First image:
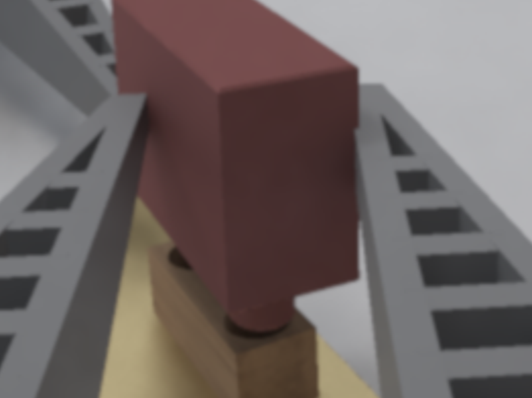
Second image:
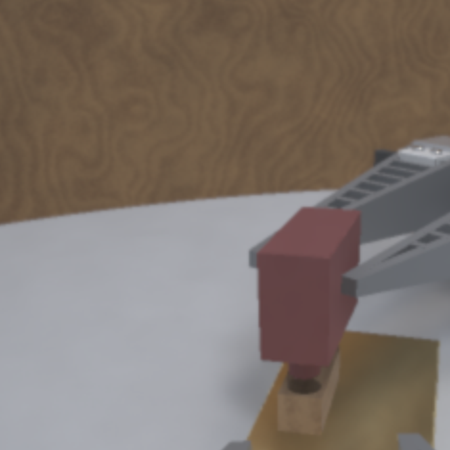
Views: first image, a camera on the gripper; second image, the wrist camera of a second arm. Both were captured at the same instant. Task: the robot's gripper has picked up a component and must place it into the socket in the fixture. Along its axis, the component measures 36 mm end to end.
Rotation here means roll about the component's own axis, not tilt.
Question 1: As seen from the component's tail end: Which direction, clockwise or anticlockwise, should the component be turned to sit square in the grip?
Clockwise
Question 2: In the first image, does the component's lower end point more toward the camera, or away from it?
Away
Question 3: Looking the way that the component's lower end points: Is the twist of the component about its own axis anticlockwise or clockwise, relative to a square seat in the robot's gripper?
Anticlockwise
